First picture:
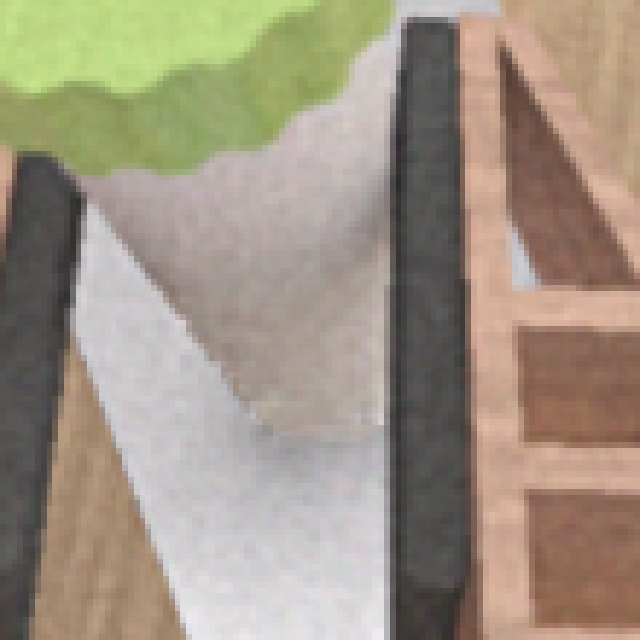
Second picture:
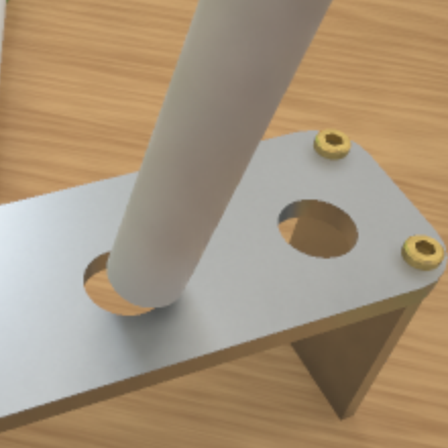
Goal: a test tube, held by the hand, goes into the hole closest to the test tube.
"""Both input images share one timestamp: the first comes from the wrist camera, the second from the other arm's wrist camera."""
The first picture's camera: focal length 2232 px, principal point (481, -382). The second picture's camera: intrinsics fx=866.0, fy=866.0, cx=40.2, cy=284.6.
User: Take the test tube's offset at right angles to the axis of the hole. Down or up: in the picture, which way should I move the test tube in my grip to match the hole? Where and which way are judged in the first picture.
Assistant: up
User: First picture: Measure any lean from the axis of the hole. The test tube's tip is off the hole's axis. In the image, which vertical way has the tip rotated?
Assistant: Up
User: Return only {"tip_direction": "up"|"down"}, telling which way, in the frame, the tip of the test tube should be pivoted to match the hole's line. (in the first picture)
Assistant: {"tip_direction": "down"}
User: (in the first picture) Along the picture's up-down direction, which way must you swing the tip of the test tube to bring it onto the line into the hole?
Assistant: Downward
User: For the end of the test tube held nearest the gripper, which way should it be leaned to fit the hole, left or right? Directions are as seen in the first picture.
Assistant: right
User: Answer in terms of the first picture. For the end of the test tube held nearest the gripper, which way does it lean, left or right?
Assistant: left
